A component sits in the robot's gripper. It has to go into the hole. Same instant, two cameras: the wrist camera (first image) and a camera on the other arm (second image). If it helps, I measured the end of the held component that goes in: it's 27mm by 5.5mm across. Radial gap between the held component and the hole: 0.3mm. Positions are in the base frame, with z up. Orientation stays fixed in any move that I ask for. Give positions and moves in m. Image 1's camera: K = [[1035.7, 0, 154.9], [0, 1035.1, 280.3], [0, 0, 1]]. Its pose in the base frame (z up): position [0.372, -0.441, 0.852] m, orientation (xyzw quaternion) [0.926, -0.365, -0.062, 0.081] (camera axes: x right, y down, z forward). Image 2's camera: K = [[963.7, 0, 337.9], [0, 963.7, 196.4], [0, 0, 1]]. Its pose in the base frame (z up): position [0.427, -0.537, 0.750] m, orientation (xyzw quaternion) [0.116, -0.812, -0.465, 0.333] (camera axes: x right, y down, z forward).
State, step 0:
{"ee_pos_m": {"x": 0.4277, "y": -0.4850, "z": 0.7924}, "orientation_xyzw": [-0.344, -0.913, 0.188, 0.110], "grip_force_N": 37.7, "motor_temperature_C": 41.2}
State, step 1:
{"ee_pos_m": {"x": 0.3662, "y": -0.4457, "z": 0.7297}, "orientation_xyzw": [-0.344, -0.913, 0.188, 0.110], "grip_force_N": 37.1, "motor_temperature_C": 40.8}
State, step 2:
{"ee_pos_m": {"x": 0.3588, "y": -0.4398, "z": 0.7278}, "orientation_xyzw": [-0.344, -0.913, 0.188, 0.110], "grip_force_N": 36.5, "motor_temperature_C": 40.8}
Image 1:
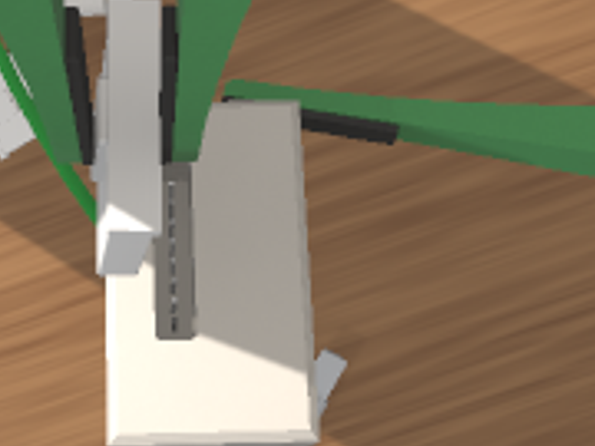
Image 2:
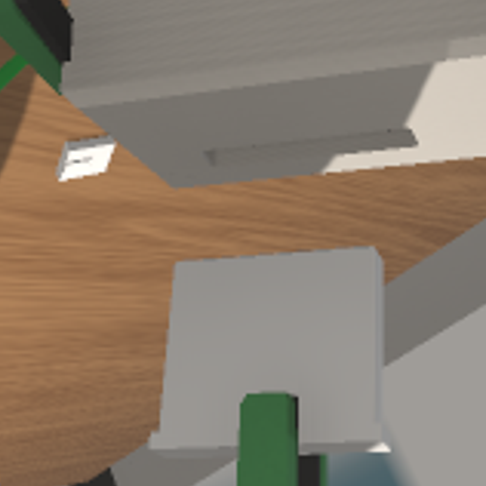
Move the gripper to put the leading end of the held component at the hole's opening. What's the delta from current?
{"x": -0.0020, "y": -0.0127, "z": -0.0087}

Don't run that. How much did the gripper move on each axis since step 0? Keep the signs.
{"x": -0.0689, "y": 0.0452, "z": -0.0646}
